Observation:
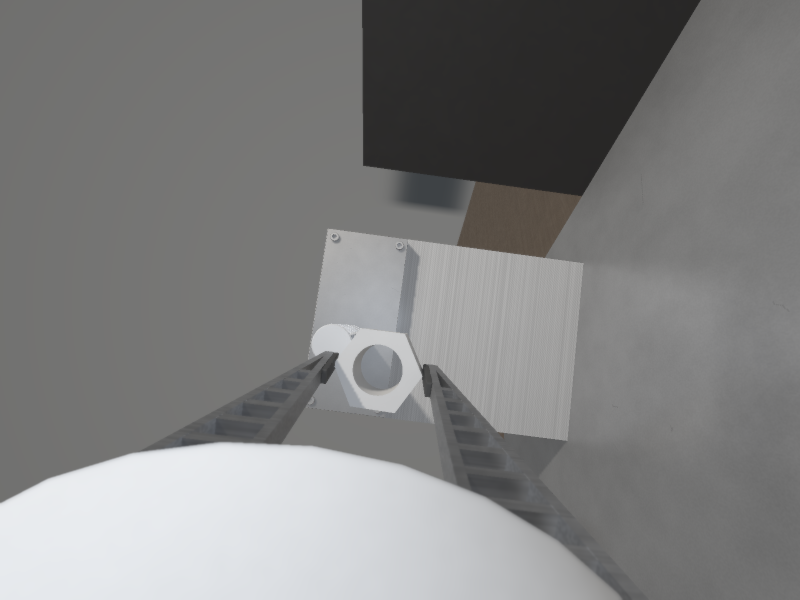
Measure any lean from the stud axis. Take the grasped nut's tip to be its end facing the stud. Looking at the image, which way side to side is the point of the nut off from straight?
Right
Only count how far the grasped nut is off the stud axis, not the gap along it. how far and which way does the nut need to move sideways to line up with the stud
24 mm left
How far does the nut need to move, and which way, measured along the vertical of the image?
10 mm toward the top
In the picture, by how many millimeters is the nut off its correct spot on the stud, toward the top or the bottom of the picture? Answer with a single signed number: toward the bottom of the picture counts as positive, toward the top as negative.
+10 mm
